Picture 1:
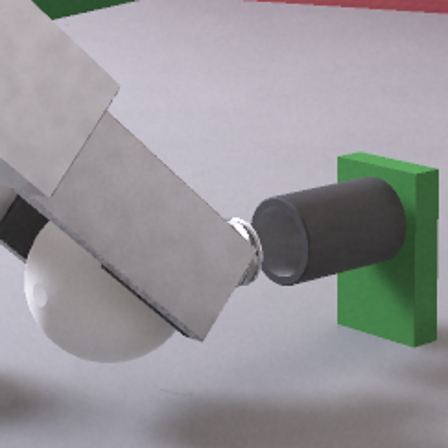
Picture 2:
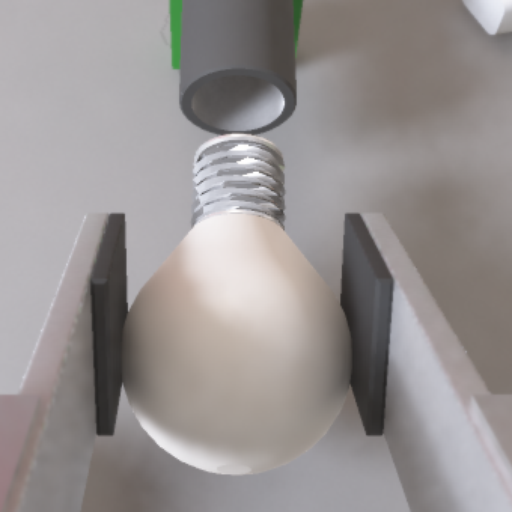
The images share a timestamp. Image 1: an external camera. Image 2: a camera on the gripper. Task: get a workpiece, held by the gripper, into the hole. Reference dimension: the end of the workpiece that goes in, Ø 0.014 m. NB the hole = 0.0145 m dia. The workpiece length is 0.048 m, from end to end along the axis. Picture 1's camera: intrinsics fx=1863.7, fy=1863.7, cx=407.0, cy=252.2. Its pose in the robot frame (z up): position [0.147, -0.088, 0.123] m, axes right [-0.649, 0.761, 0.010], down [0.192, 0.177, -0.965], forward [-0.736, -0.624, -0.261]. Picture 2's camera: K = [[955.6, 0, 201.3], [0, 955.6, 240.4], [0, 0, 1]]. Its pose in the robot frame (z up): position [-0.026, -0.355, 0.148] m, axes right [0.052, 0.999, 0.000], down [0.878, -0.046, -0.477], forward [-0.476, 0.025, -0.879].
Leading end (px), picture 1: [242, 250]
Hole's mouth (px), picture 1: [278, 241]
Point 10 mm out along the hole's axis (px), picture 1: [241, 250]
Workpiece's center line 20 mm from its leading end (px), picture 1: [161, 268]
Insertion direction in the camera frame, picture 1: [0.70, -0.18, 0.69]
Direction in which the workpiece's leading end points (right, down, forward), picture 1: [0.71, -0.17, 0.68]
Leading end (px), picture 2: [239, 157]
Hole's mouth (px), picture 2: [237, 104]
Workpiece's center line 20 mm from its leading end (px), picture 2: [237, 275]
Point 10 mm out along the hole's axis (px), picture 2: [238, 157]
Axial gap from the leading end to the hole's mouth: 10.0 mm
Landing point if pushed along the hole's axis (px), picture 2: [238, 104]
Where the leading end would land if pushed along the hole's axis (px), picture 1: [279, 242]
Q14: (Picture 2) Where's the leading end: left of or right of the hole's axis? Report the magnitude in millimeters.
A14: 0.1 mm right
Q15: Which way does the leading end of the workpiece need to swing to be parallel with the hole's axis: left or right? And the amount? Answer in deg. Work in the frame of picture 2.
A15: 1° left
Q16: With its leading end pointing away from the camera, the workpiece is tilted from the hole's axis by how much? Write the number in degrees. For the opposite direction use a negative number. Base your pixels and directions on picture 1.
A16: -1
